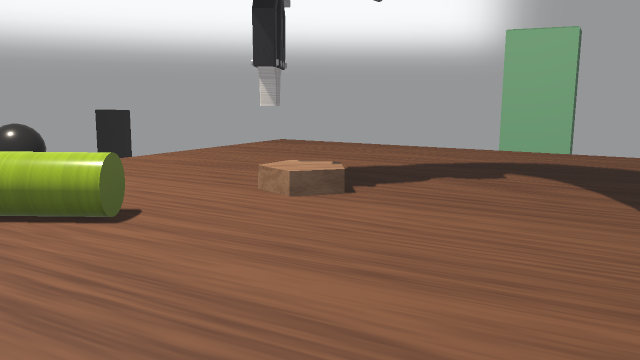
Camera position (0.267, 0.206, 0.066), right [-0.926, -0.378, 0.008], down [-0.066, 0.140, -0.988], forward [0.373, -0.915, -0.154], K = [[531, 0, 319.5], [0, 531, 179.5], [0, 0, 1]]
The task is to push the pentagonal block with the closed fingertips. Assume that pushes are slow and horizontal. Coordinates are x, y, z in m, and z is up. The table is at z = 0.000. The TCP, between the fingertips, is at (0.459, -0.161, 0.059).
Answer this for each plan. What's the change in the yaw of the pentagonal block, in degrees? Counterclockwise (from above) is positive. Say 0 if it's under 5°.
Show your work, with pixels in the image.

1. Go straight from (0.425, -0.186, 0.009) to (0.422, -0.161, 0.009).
Center of mass: (304, 176)
Path: (322, 168) to (313, 172)
Looking along the push, its line passes 0.001 m left of the center of mass.
That leaves almost no lever to turn it.
Answer: 0
